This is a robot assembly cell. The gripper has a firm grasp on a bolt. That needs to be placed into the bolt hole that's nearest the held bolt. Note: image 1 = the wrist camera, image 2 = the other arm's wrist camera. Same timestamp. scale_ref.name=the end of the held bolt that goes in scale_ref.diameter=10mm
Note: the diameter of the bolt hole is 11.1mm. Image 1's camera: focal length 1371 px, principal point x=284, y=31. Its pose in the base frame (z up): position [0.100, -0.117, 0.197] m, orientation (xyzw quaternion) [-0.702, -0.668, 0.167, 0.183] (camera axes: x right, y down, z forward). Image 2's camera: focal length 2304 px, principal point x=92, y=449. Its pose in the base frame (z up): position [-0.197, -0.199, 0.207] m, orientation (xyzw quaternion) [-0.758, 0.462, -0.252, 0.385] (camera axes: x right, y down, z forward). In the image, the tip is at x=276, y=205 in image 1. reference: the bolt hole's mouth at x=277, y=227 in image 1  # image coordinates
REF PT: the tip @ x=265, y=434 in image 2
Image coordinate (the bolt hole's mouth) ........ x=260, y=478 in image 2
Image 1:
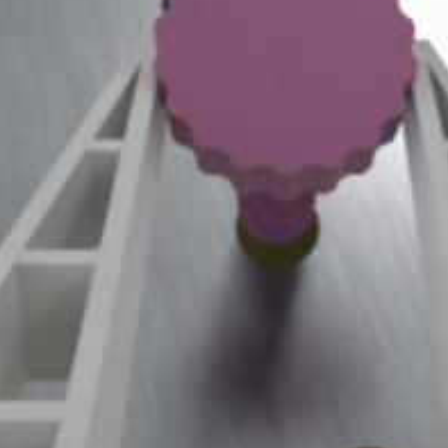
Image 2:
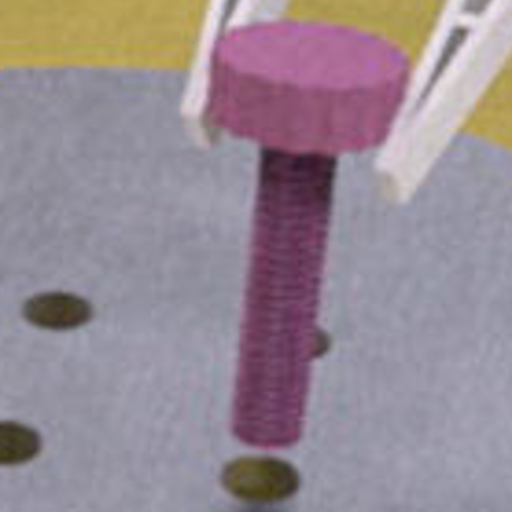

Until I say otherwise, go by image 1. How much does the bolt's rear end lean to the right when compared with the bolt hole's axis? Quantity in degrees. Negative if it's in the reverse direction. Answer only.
+1
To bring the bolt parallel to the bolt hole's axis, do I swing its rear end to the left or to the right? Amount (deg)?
Left, 1°
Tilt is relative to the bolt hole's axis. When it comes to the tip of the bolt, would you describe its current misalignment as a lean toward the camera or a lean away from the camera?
Away
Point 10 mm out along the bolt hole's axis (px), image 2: x=265, y=416
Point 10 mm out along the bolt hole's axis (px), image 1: x=278, y=198
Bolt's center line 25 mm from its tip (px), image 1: x=279, y=142
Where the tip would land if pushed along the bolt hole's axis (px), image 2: x=261, y=479
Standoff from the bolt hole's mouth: 7.4 mm
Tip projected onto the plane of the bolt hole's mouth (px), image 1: x=275, y=226
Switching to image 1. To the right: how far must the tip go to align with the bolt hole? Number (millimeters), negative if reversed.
+0.2
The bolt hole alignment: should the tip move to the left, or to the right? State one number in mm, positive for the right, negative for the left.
+0.2
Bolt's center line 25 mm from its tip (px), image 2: x=286, y=262
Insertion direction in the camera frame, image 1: [-0.01, 0.48, 0.88]
